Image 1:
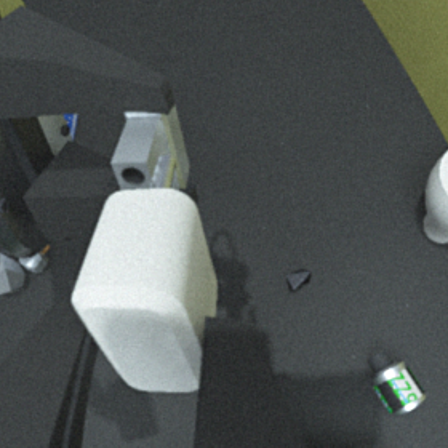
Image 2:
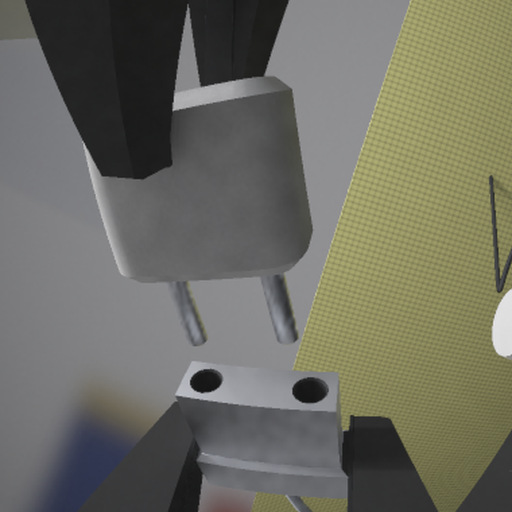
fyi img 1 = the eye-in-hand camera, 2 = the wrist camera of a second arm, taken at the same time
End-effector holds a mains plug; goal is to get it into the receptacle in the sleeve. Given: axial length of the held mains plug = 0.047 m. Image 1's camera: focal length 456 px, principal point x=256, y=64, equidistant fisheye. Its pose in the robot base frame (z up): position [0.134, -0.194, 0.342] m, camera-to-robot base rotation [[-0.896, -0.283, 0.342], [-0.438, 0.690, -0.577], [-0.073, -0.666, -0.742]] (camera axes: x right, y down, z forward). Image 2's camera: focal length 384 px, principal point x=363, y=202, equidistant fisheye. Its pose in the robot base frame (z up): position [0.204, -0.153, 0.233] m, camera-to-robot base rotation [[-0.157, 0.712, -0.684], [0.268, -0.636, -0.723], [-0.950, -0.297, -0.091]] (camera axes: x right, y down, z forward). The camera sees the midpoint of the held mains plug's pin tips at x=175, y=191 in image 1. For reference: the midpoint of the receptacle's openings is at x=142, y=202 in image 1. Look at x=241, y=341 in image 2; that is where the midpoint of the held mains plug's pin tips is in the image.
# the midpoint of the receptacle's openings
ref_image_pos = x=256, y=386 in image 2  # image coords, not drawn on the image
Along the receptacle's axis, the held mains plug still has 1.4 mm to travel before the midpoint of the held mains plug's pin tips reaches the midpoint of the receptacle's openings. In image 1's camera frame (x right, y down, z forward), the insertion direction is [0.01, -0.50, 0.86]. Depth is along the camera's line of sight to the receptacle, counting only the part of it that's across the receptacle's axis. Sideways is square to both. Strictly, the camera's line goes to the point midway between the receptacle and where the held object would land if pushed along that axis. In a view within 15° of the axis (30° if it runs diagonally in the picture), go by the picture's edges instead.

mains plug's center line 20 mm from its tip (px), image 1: x=164, y=250
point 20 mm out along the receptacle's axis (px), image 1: x=126, y=263
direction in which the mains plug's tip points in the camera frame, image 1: [-0.01, -0.40, 0.92]
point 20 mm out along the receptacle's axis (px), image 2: x=236, y=292
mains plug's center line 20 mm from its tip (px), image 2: x=213, y=249
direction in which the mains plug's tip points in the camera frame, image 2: [0.11, 0.94, 0.31]
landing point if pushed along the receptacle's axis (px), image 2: x=243, y=346
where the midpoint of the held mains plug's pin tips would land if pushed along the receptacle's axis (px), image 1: x=176, y=187

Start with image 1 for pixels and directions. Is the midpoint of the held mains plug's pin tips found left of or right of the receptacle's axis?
right

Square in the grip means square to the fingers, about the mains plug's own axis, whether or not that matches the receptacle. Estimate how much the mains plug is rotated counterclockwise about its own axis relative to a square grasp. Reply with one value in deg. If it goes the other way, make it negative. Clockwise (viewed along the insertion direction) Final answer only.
7.6

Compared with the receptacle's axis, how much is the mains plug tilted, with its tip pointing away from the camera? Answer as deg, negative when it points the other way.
6.6

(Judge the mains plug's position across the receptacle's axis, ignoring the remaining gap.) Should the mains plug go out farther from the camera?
Yes

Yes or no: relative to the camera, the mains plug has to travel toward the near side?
No
